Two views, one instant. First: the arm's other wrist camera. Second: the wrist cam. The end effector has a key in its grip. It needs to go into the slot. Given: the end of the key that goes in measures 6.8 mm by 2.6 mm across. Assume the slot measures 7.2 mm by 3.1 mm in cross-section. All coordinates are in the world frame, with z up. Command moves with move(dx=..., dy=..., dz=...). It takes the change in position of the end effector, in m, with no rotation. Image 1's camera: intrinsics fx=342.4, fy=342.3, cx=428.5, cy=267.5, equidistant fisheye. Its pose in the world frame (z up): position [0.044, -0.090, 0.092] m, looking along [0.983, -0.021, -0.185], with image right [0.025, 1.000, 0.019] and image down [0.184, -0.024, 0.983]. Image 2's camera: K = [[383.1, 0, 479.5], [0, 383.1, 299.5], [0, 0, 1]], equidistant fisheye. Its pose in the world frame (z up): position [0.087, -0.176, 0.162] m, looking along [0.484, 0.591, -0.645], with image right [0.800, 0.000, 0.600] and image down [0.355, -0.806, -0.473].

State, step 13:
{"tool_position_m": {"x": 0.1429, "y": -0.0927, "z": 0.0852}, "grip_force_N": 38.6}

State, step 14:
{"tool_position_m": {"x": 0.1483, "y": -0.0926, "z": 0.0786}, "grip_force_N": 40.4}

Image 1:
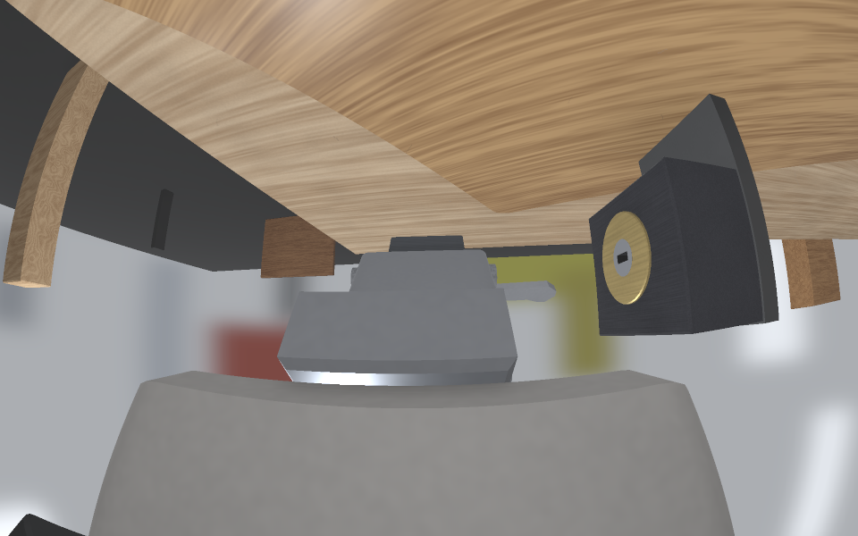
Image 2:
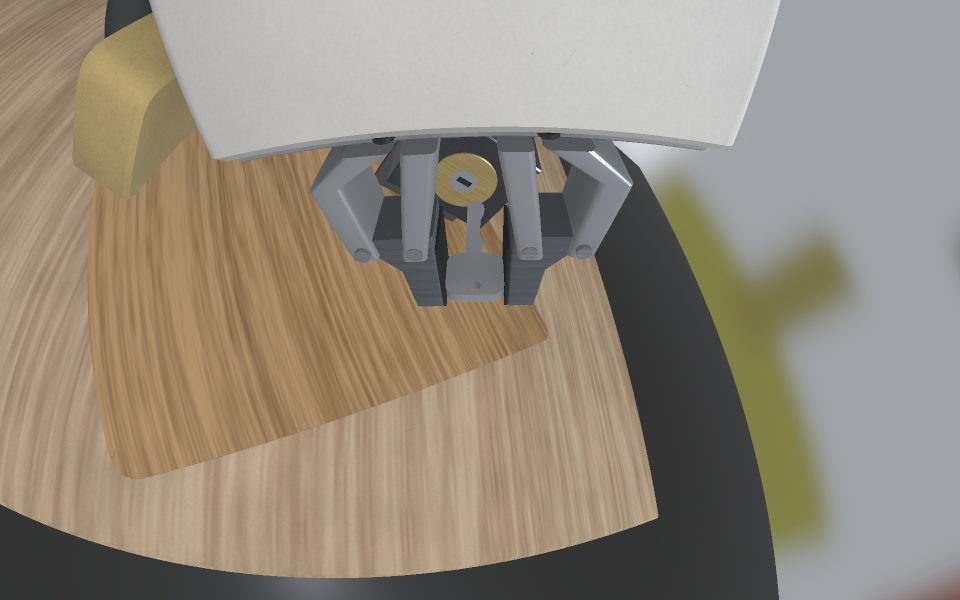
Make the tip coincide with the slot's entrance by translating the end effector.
move(dx=0.0002, dy=0.0266, dz=-0.0101)

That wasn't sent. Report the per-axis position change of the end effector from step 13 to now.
{"x": 0.0054, "y": 0.0001, "z": -0.0066}

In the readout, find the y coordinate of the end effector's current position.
-0.0926 m
